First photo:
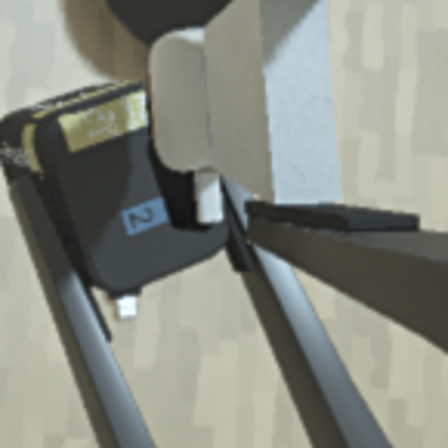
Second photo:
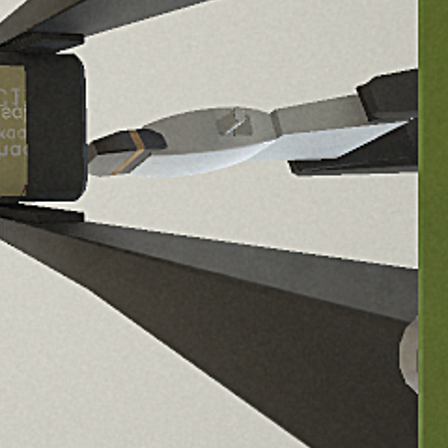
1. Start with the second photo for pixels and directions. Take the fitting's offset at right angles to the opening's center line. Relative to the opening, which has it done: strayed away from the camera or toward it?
away
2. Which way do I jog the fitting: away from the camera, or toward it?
toward
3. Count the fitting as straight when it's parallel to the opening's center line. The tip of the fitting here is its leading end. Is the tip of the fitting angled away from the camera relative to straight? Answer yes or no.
no
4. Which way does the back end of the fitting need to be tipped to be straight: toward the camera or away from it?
The back end needs to be tipped toward the camera.
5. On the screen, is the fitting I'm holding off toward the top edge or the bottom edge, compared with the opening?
top
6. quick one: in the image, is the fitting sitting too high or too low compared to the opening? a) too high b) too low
a
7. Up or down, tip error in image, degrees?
Down 6°
